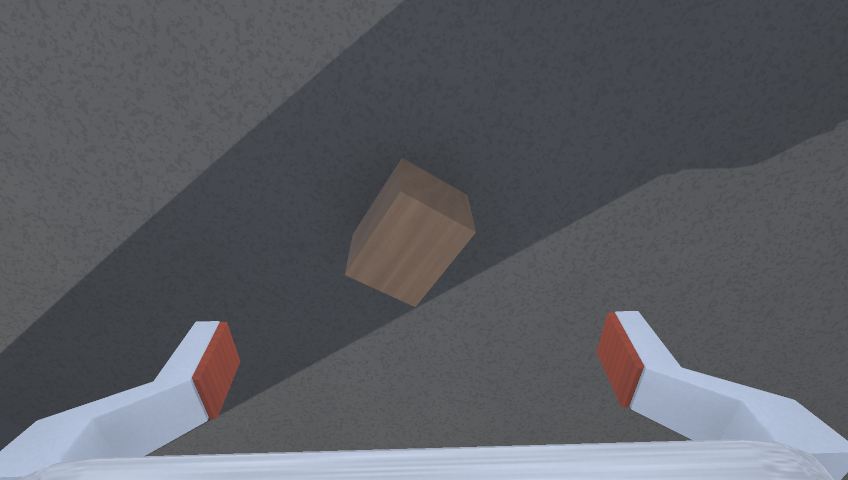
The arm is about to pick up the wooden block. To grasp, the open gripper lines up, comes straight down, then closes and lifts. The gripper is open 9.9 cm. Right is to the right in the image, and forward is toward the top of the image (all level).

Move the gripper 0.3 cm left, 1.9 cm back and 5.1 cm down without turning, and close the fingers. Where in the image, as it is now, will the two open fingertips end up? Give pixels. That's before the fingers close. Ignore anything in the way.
(281, 279) and (537, 273)

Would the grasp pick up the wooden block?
No

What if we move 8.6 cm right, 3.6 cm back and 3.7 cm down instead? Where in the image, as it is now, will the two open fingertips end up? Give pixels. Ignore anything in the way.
(513, 334) and (768, 328)

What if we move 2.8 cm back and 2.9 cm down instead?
(279, 337) and (556, 330)

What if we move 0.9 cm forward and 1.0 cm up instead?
(211, 347) and (624, 336)

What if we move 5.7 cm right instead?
(446, 337) and (806, 328)

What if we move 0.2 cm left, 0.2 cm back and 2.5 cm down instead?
(255, 287) and (566, 280)

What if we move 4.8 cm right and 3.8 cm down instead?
(412, 256) and (700, 250)

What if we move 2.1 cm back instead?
(250, 392) and (586, 383)

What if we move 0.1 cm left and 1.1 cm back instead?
(239, 370) and (588, 361)
